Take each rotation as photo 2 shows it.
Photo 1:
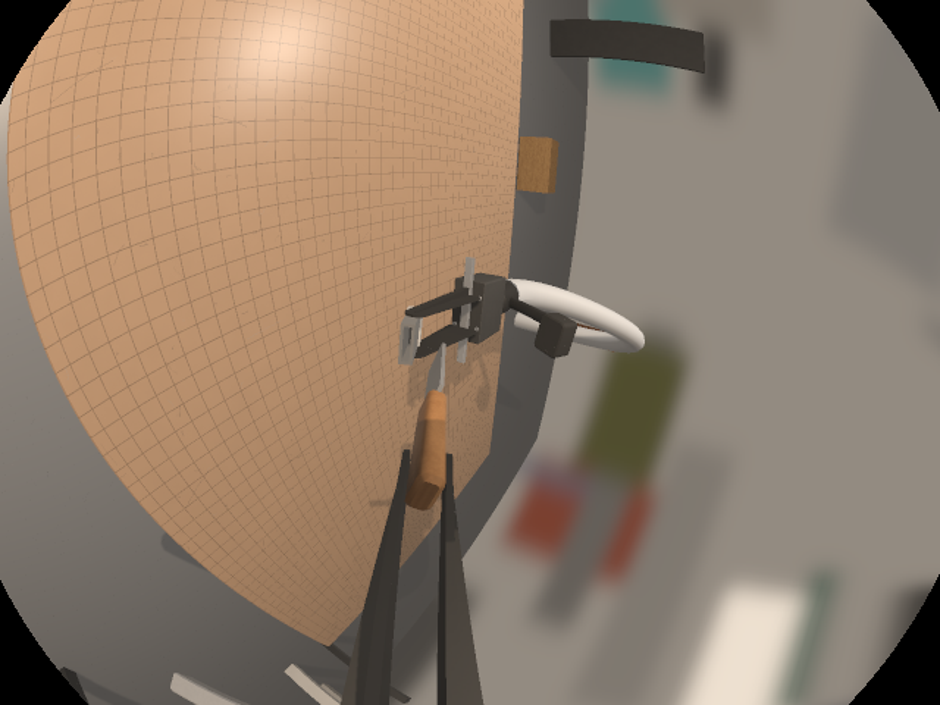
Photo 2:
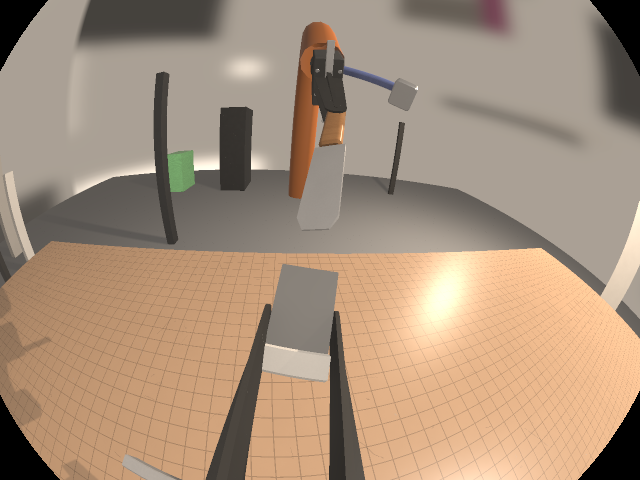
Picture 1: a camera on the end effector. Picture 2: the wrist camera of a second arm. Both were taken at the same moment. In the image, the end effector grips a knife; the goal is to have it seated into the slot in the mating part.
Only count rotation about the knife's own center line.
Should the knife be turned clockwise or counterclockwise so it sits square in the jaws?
clockwise

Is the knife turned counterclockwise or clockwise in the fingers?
counterclockwise
